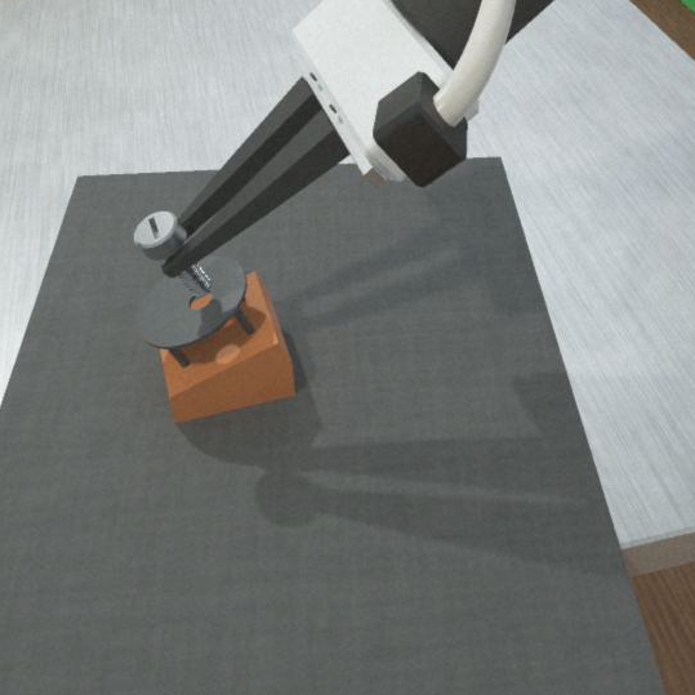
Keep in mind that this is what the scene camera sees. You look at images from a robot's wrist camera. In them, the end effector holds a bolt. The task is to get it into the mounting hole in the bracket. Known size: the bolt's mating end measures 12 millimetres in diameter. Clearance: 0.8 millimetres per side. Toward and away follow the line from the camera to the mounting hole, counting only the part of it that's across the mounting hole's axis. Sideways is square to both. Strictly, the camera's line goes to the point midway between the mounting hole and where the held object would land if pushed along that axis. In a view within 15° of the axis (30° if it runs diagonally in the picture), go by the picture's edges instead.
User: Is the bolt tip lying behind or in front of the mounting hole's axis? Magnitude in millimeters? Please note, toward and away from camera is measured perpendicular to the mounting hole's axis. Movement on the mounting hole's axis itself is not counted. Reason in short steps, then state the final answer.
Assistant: Leading end at (201, 287), mounting hole at (200, 299)
Gap along the axis ≈ 9.1 mm
Pushed straight in, it lands at (209, 299)
Its miss has a component of 4.3 px toward the viewer
Scale that way ≈ 1.16 px/mm
Offset = 4.3 / 1.16 = 3.7 mm
Answer: 3.7 mm in front
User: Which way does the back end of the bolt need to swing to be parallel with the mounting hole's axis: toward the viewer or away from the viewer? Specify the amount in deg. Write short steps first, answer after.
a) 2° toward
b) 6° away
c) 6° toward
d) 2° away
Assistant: If it were straight, the bolt would be seen about 53° from end-on
It's seen about 47° from end-on
Its back end leans 53 - 47 = 6° toward the viewer, so its leading end points away from the viewer
Answer: b
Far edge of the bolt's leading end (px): (196, 281)
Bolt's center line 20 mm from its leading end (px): (183, 264)
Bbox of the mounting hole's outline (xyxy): [188, 289, 212, 309]
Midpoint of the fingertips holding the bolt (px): (163, 262)
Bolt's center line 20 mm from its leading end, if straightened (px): (182, 261)
